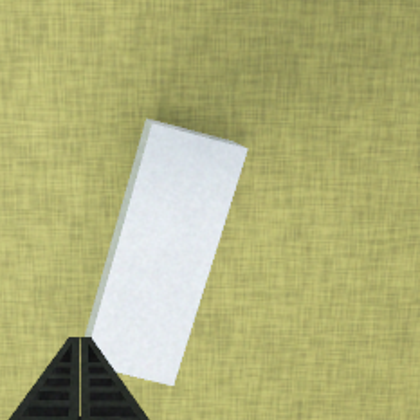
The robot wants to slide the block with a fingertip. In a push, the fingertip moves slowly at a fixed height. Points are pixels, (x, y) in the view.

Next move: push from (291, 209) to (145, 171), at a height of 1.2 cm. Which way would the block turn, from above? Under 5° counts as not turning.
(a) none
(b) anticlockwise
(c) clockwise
b
